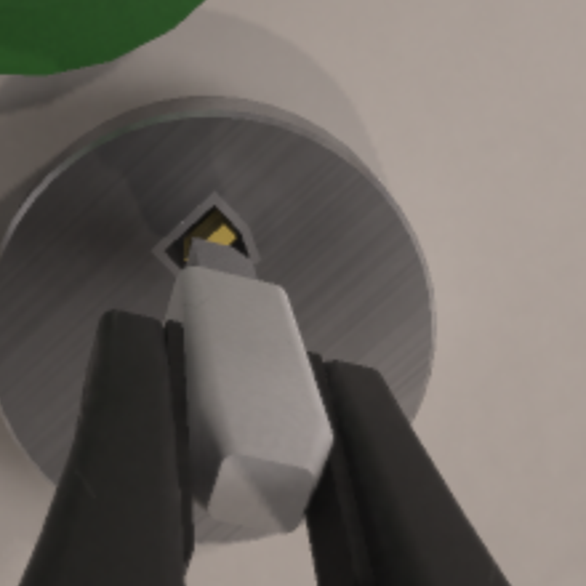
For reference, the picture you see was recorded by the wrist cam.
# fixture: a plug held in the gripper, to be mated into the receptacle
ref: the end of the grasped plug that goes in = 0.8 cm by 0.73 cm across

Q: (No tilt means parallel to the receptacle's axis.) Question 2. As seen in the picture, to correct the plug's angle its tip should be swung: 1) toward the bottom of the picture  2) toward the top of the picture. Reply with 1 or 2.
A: 1
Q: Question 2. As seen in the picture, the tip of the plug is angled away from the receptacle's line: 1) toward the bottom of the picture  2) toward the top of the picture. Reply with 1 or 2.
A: 2
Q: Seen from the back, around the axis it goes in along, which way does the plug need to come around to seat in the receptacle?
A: Clockwise
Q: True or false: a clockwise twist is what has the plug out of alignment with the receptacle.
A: False
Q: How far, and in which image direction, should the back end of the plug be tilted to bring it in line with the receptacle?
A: 2.5° to the left
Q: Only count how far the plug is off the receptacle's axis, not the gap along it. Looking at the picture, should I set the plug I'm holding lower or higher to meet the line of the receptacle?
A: higher
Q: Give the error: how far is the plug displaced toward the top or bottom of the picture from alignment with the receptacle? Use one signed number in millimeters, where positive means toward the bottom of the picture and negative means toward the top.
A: +1.2 mm
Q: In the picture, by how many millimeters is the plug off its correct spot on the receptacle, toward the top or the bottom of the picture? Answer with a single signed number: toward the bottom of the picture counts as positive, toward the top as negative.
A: +1.2 mm
